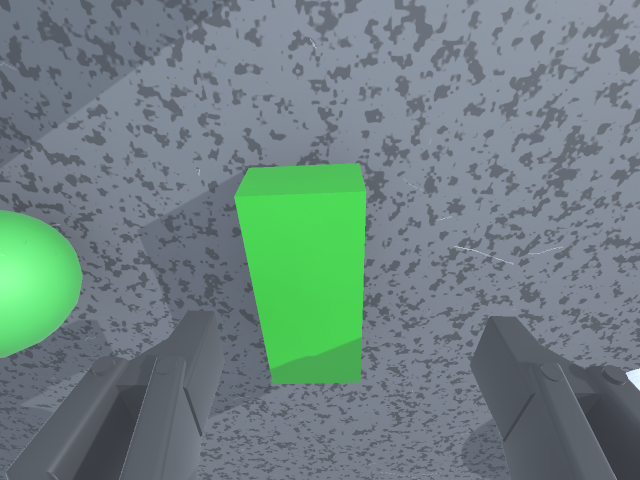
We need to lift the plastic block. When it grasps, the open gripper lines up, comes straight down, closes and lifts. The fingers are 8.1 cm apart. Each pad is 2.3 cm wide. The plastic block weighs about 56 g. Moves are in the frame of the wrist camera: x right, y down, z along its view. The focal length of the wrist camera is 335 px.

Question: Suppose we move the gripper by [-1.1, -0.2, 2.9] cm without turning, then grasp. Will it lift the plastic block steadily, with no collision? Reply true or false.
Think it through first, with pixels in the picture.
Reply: Open fingertips: [213, 312] and [416, 316]
Their height above the table: 0.7 cm
Way in: clear.
The fingers overlap it by 1.4 cm from their tips.
Width at the pads: 3.6 cm
Once gripped, the pads press on it head-on.
Weight: about 56 g
Center of mass: [310, 287], 1.8 cm horizontally from the middle of where it's gripped
The pads can hold that.
Answer: true

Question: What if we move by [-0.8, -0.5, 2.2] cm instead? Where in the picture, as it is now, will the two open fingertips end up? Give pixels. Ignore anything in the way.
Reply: [215, 307] and [428, 310]

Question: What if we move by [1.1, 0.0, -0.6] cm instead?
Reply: [251, 344] and [525, 348]

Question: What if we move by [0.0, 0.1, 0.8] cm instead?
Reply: [227, 333] and [467, 337]
